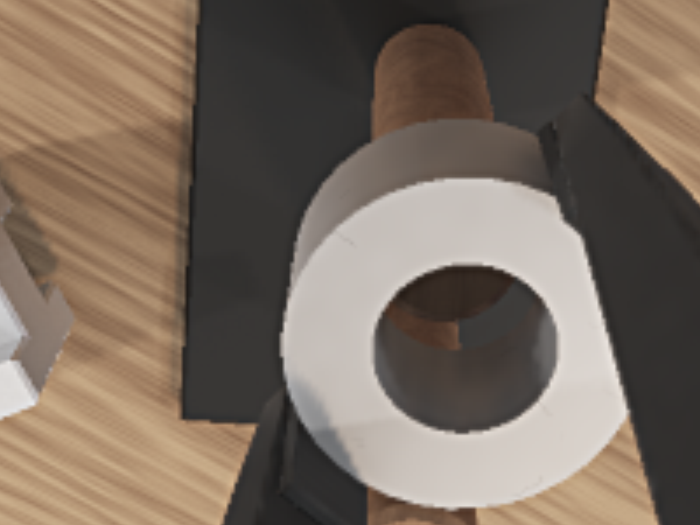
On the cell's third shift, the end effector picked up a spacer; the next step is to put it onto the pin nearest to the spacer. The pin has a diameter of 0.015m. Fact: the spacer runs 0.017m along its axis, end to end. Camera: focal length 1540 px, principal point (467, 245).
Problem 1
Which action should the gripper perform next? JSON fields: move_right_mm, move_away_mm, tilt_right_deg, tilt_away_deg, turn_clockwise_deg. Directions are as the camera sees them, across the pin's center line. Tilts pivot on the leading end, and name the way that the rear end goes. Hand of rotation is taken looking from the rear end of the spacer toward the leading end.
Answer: {"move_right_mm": -1.0, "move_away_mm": -1.1, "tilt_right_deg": 0, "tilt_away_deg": 0, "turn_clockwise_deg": 0}
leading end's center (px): (457, 273)
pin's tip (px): (445, 257)
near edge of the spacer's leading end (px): (441, 118)
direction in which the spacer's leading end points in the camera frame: [-0.05, -0.37, 0.93]
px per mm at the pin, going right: 10.2
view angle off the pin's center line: 22 degrees
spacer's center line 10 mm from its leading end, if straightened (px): (461, 316)
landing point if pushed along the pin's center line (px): (456, 267)
